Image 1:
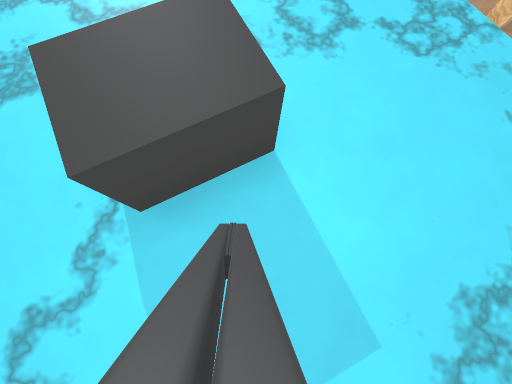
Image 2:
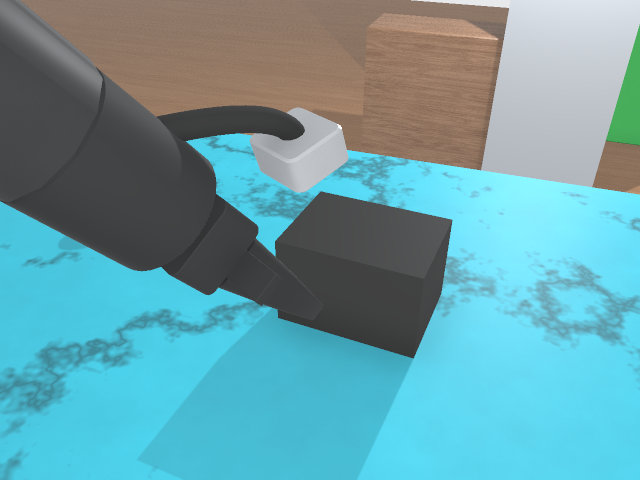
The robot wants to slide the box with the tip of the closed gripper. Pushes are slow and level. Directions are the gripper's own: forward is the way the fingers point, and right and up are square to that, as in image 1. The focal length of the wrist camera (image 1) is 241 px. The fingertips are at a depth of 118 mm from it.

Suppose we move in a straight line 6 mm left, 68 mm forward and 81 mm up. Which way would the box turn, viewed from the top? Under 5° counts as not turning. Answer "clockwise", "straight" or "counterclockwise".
counterclockwise

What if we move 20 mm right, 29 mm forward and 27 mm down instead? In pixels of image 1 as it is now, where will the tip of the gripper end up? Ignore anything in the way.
(270, 243)

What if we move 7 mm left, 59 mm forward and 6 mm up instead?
(229, 179)
